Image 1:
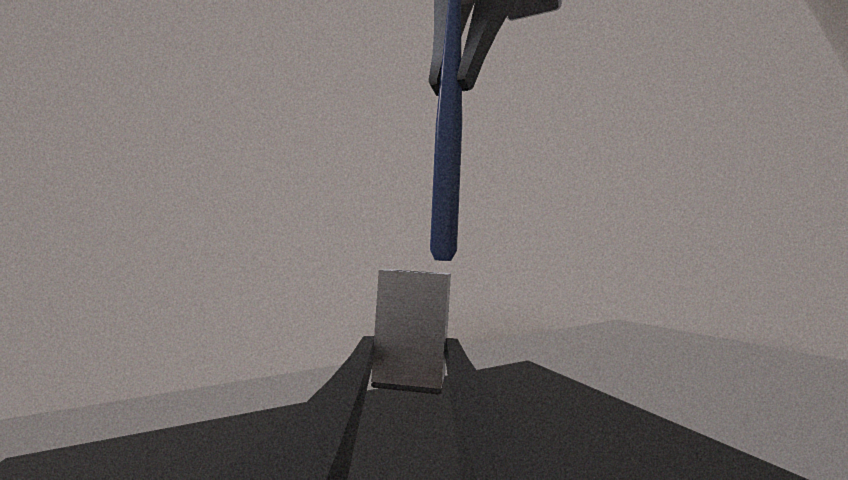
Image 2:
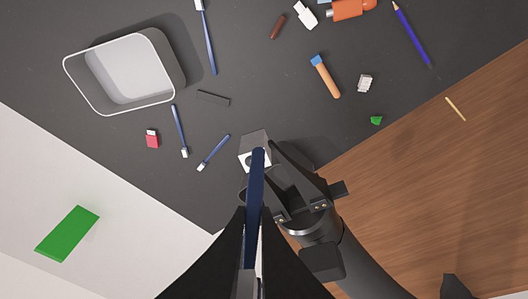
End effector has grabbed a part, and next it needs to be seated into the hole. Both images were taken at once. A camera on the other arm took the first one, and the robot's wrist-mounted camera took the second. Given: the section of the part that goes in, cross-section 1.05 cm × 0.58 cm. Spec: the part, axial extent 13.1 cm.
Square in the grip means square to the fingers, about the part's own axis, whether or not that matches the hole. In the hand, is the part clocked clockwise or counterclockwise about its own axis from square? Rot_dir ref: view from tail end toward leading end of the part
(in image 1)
counterclockwise
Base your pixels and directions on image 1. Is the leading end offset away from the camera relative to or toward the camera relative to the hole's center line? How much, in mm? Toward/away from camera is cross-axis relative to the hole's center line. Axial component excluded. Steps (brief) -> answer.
Image 1: leading end at (442, 260), hole at (416, 271)
Image 2: leading end at (258, 148), hole at (254, 160)
Let g be the gap along the axis, d the offset away from image 1's camera, and s the offset to the right in image 1
s ≈ 9.1 mm
In image 1 it looks 4.6 mm out along the axis: 1.0 g + 0.03 d = 4.6
In image 2 it looks -9.5 mm out along the axis: 0.55 g - 0.72 d - 0.42 s = -9.5
Solving: g = 4.3 mm, d = 11.1 mm
=> away, 11.1 mm
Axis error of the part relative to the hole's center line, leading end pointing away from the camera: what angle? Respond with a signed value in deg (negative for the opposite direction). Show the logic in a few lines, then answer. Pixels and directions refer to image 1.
Leading end at (442, 260)
50 mm back along its center line: (448, 130)
If it were straight, that would be at (450, 130)
The difference has a component of 0.6 px away from the camera
At about 0.89 px/mm, that's 0.6 / 0.89 = 0.7 mm
Its tail end leans asin(0.7 / 50) = 1° that way, so its leading end points toward the camera
=> -1
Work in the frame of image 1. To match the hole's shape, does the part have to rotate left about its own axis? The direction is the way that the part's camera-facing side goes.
no
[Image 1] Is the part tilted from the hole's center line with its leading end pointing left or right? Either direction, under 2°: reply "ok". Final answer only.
ok
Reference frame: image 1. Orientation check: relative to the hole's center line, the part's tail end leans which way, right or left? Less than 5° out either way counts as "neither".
neither
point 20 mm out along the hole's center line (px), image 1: (420, 214)
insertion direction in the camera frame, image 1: [-0.06, 1.00, -0.05]
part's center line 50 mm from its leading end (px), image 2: (255, 190)
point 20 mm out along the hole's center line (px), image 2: (253, 175)
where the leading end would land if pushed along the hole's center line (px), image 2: (258, 146)
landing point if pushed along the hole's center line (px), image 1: (442, 272)
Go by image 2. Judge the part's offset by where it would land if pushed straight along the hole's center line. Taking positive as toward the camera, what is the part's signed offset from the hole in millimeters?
+14.2 mm
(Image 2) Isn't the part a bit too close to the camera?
Yes
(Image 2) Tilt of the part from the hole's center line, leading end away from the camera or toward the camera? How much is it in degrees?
0°
